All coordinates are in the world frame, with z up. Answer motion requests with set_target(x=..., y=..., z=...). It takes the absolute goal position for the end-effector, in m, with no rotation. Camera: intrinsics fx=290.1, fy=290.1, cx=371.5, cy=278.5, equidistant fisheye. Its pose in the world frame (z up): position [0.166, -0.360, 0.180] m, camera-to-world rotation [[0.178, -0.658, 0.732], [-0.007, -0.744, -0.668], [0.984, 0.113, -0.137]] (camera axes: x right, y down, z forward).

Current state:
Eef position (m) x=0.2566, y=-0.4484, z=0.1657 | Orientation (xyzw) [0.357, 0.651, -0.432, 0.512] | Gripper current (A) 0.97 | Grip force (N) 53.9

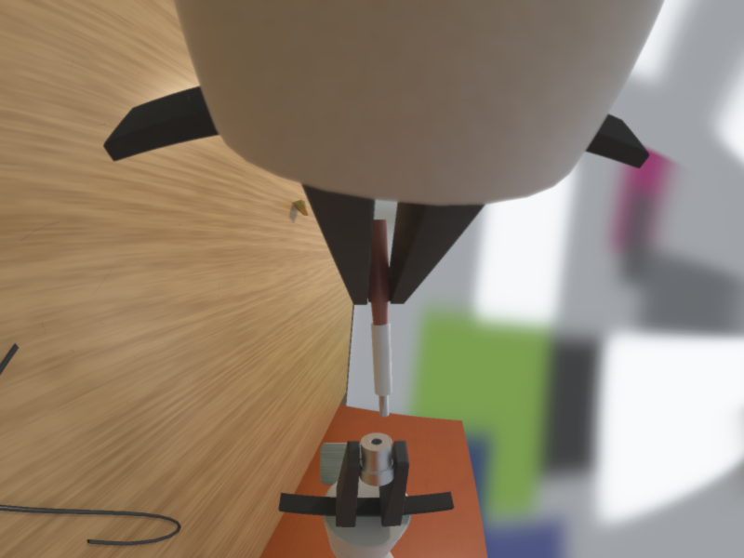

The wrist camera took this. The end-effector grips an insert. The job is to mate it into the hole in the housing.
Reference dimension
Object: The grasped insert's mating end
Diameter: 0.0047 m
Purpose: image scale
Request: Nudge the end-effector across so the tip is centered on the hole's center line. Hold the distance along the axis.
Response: set_target(x=0.2507, y=-0.4445, z=0.1627)

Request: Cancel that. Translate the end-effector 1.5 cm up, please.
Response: set_target(x=0.2566, y=-0.4484, z=0.1807)
